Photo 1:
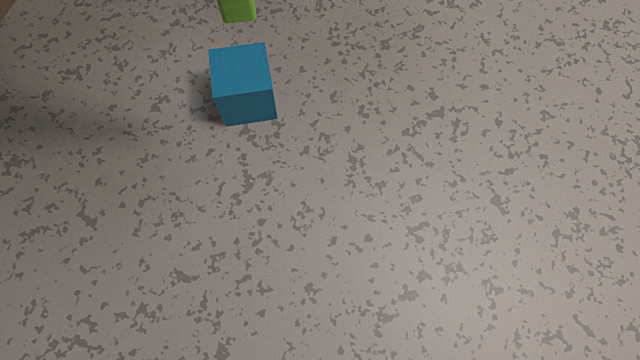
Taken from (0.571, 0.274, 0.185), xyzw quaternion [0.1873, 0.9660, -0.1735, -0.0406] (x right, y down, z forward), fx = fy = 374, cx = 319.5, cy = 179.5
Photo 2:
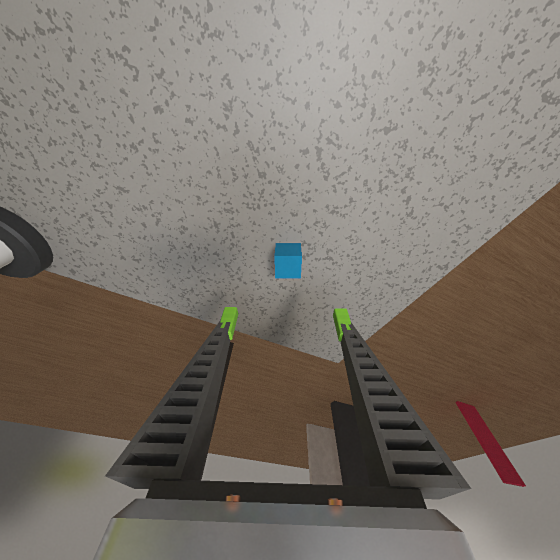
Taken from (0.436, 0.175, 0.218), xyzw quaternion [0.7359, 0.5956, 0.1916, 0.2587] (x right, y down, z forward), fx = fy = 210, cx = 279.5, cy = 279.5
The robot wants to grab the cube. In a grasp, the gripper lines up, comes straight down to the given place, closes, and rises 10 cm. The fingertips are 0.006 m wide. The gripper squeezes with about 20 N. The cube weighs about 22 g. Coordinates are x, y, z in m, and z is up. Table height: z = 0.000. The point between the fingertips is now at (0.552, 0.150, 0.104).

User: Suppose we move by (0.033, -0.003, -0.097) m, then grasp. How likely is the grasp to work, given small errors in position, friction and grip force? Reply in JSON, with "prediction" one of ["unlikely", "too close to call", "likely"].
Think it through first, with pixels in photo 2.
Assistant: Open fingertips: (258, 272) and (318, 273)
Their height above the table: 0.007 m
Way in: clear.
Between the pads: nothing. They close 0.005 m to the side of it.
Answer: {"prediction": "unlikely"}

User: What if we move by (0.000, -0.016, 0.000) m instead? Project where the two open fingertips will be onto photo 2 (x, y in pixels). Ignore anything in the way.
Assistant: (218, 313) and (312, 314)

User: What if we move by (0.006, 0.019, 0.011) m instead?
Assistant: (261, 324) and (362, 325)

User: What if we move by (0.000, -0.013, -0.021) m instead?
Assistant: (227, 295) and (313, 296)

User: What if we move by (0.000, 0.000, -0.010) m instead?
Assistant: (240, 302) and (331, 303)
